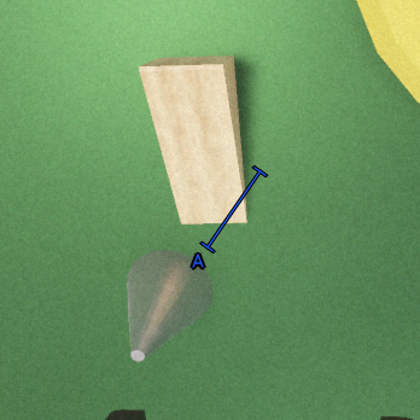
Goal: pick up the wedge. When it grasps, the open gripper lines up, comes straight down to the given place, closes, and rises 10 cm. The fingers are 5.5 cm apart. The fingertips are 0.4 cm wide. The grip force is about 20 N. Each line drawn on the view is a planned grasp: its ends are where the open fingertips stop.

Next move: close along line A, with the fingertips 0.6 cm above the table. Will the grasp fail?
Yes
